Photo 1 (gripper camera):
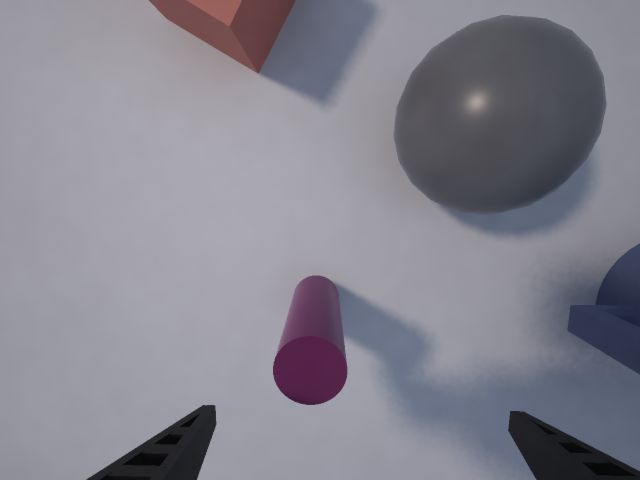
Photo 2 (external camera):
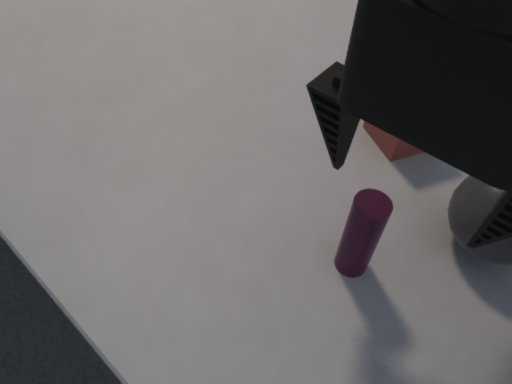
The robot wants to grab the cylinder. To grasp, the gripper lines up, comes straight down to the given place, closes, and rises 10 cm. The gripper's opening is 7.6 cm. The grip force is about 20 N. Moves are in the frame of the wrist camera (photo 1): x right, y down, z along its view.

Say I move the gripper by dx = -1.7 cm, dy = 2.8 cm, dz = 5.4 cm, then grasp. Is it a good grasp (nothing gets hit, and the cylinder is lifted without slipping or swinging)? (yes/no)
no

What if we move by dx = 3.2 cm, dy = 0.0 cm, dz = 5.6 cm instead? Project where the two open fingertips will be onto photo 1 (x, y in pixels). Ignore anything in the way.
[330, 346] and [509, 349]

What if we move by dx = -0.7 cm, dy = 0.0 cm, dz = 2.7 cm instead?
[219, 374] and [443, 378]

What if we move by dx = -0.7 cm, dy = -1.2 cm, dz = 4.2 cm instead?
[232, 327] and [429, 330]
